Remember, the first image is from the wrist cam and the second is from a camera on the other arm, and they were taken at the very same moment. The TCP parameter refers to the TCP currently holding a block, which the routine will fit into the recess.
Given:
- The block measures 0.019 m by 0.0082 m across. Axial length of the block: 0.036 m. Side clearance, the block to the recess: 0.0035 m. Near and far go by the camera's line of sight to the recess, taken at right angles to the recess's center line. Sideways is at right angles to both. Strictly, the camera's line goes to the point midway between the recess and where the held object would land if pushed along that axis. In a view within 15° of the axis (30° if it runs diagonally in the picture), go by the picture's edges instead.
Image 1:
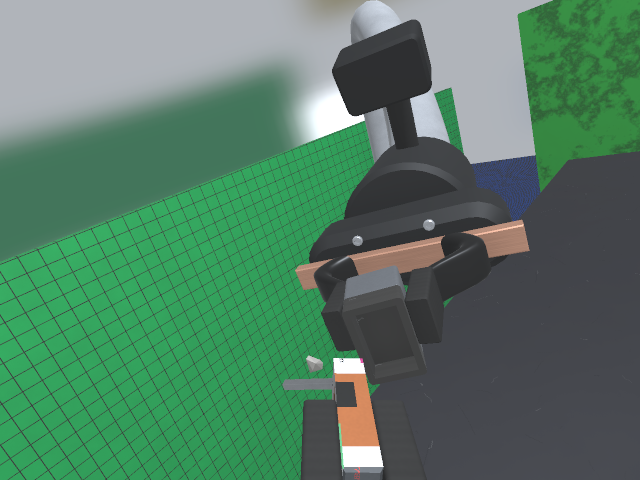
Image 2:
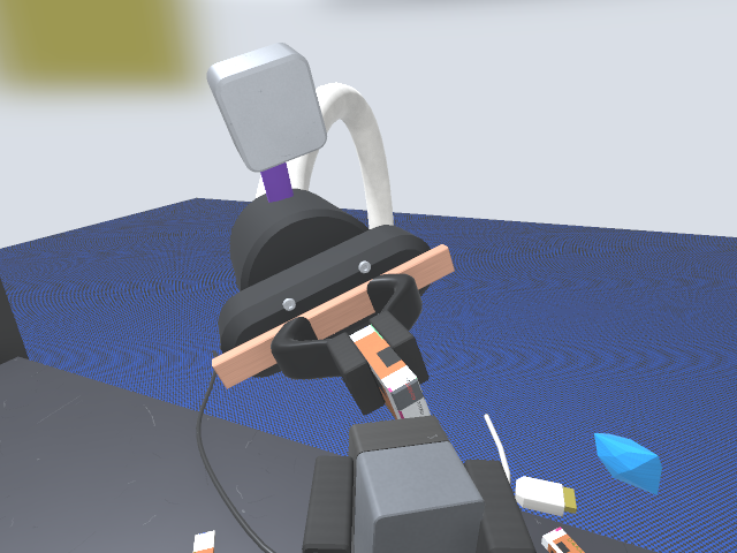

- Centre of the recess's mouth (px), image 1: (385, 343)
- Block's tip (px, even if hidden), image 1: (346, 384)
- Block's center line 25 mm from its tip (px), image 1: (354, 458)
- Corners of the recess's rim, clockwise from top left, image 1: (350, 317), (396, 305), (418, 369), (375, 378)
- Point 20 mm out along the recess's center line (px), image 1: (387, 387)
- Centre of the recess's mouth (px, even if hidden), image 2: (390, 475)
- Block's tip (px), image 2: (414, 411)
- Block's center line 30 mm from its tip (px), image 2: (374, 359)
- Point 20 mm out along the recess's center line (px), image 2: (371, 420)
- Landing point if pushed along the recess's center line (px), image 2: (439, 459)
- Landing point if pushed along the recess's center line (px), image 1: (349, 345)

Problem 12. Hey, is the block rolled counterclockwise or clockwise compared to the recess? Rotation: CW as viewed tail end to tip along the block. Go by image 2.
Clockwise

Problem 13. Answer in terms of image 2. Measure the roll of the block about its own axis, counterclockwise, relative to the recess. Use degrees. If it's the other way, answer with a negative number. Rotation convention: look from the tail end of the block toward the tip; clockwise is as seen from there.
-22

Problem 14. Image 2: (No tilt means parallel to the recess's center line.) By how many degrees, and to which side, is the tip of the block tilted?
8° to the right

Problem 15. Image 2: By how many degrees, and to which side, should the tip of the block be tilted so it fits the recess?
8° to the left

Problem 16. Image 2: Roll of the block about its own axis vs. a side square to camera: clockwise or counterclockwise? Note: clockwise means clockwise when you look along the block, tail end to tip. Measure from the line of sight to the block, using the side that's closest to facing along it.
Counterclockwise
